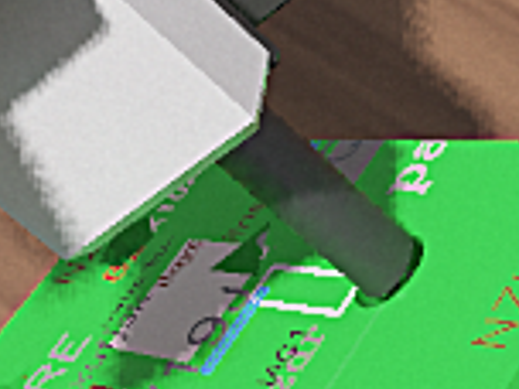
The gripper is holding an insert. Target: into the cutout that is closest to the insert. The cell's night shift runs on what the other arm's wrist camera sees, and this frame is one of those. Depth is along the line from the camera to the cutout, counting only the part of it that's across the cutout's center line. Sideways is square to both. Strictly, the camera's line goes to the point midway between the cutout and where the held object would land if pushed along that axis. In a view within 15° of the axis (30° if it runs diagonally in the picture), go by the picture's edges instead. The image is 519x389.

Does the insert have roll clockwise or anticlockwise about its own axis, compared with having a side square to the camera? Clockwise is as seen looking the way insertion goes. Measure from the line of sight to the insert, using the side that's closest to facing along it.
clockwise

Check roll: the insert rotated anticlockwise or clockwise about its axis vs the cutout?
anticlockwise

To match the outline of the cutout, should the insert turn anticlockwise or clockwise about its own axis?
clockwise

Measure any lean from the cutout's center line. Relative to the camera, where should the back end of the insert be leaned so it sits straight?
Toward the camera

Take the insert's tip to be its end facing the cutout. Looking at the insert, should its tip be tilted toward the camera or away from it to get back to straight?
away

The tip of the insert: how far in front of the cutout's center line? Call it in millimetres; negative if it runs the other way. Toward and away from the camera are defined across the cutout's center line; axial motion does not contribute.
0.6

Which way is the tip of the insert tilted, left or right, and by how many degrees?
Right, 8 degrees
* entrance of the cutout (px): (389, 271)
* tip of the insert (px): (390, 267)
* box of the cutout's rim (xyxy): [354, 234, 424, 308]
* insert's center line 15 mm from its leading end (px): (289, 176)
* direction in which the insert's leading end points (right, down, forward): [0.68, 0.65, 0.34]

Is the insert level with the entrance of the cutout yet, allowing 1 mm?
yes
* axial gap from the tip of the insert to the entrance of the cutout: 0.7 mm
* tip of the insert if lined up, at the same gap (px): (386, 266)
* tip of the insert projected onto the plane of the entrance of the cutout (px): (394, 271)
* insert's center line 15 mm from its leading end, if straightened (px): (309, 166)
